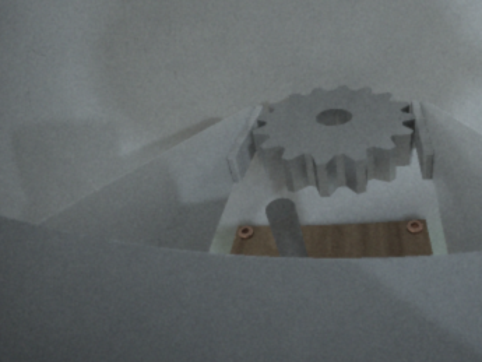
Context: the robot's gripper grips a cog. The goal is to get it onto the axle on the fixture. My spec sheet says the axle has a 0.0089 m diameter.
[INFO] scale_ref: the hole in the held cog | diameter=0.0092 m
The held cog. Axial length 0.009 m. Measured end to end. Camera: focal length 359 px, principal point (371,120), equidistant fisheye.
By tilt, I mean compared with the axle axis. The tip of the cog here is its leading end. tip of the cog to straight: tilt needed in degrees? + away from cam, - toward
+4°
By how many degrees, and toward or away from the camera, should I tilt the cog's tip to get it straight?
4 degrees, away from the camera.
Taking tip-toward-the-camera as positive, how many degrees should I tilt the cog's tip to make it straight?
-4 degrees
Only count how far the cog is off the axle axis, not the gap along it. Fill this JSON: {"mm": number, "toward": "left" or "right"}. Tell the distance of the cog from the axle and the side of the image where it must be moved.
{"mm": 18.1, "toward": "left"}
